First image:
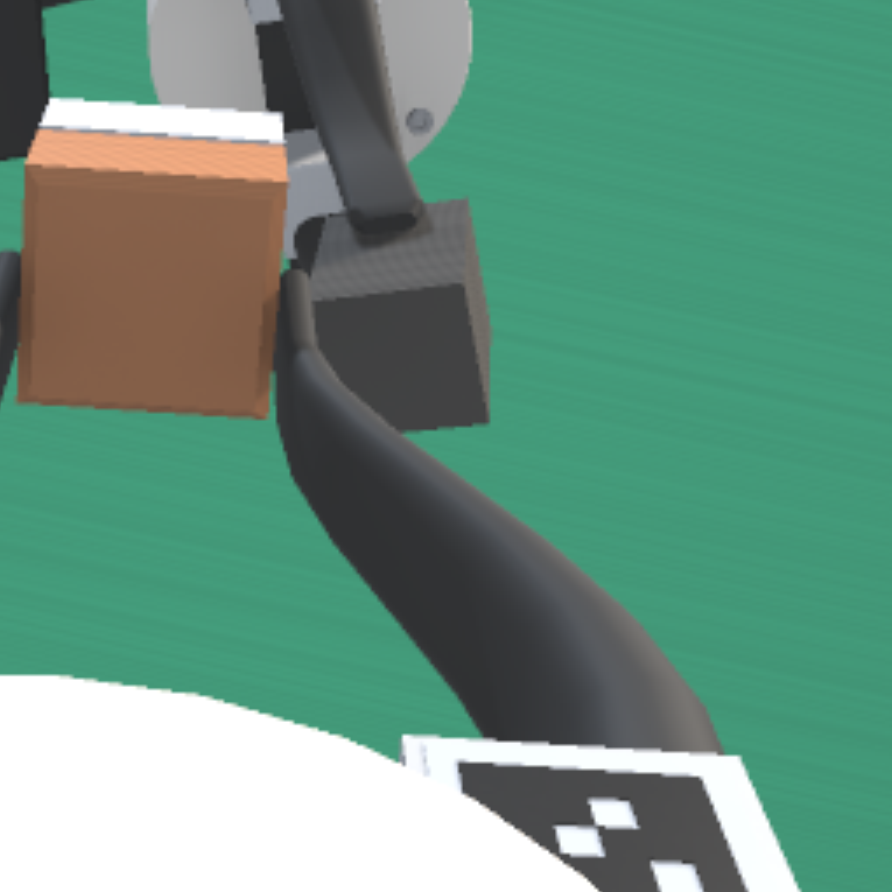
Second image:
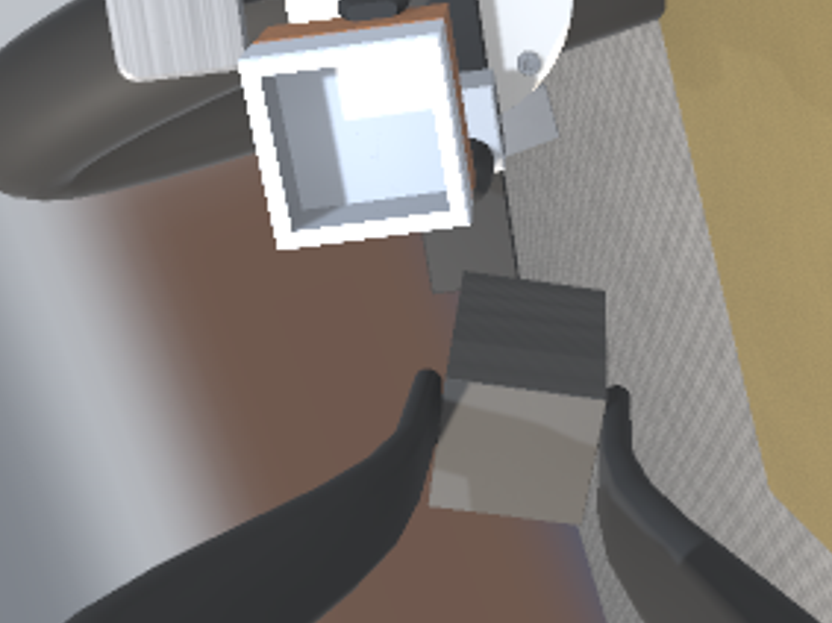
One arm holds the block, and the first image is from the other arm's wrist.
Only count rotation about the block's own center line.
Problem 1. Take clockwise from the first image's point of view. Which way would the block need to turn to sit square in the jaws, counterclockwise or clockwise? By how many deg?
4° clockwise
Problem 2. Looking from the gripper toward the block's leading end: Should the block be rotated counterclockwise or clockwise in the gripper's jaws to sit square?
Counterclockwise
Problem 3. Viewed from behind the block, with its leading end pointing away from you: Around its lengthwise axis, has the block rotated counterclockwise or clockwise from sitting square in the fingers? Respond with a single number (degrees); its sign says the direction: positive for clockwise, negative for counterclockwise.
4
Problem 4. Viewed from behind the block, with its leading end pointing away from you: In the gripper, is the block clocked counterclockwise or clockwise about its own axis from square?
Clockwise
